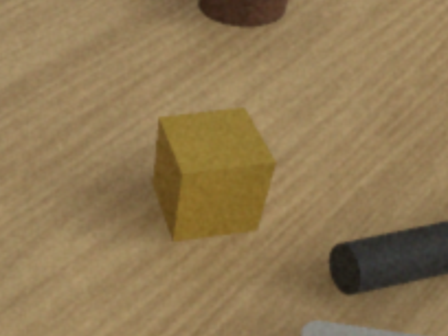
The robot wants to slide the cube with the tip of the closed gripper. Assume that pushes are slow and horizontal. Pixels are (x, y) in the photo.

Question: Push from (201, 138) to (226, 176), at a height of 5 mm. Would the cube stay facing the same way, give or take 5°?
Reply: No
